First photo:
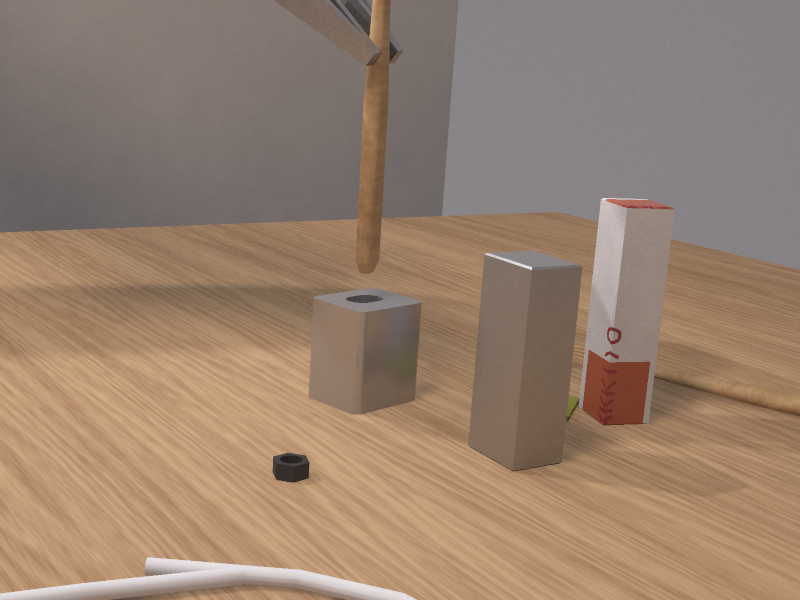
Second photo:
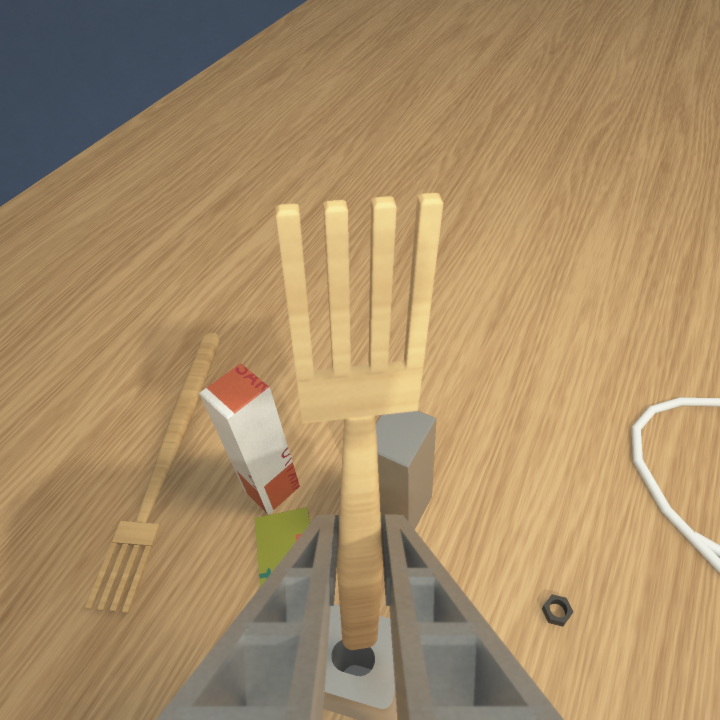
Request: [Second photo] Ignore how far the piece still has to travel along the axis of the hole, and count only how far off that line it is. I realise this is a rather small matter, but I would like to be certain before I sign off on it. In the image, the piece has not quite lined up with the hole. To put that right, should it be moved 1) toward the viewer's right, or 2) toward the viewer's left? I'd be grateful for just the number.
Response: 2
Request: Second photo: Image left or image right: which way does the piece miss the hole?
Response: Image right
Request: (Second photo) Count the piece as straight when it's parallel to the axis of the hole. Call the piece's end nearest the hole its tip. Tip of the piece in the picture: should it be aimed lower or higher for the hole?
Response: higher
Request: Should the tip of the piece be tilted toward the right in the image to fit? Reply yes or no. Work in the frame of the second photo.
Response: yes
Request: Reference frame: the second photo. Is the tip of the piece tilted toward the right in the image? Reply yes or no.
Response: no
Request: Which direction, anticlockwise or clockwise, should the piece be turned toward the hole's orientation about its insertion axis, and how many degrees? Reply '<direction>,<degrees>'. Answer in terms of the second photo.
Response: clockwise,23
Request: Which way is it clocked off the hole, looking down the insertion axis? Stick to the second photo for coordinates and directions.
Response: Counterclockwise
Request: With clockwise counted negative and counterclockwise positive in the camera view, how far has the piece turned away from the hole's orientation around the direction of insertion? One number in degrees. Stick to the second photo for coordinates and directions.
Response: +23°
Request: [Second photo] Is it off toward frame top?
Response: Yes
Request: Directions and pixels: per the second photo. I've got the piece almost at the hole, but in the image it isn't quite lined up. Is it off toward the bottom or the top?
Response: top
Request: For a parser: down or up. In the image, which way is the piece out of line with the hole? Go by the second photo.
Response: up
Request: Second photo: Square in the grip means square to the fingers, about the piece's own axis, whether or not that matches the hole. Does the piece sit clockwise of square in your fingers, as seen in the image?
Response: No
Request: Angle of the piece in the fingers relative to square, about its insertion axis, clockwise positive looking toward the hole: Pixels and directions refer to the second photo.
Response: -8°
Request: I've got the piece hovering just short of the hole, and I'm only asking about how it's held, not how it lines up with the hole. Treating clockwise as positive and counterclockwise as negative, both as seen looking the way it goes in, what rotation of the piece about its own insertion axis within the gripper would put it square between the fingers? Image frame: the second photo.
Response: 8°
